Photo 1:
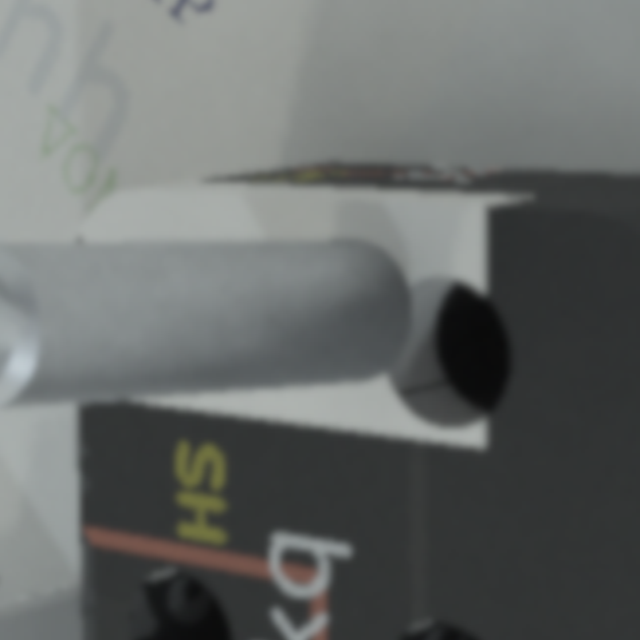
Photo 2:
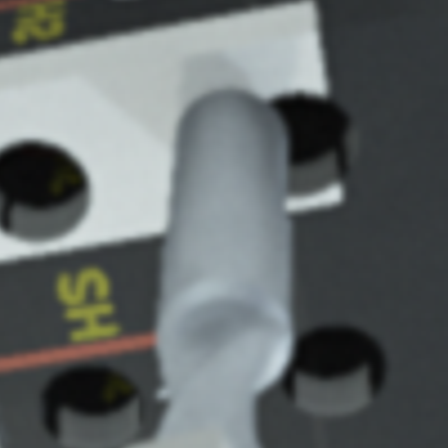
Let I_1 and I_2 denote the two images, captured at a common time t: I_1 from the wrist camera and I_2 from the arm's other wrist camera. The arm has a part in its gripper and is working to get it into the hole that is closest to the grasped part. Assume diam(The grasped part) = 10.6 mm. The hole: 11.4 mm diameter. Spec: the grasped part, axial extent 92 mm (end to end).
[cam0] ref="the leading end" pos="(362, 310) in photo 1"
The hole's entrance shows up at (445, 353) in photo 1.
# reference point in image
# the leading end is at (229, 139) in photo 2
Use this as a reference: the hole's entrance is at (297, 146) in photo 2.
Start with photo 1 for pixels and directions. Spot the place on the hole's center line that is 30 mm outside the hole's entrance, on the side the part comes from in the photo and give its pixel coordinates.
(181, 414)

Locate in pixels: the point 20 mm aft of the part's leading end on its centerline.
(187, 318)

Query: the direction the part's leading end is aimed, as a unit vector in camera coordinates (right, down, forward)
[0.75, -0.04, 0.66]

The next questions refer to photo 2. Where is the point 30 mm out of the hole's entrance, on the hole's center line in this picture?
(310, 317)

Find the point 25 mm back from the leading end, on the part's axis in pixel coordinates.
(226, 255)

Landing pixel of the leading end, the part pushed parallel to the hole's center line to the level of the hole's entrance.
(229, 130)

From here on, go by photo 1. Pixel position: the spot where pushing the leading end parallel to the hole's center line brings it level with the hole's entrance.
(376, 308)

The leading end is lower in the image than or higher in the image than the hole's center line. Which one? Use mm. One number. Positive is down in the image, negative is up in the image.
-4

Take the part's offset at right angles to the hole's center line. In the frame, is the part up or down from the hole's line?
It's up from the line in the frame.

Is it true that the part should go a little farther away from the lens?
No

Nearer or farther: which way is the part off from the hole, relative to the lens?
Farther

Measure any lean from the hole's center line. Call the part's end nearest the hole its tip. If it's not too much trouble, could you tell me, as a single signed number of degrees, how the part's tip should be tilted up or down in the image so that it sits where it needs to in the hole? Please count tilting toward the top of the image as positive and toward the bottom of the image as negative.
+6°

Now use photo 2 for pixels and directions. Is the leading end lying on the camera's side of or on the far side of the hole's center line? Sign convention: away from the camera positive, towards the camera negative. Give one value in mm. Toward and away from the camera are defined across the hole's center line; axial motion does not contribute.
-2

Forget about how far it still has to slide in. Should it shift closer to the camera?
No
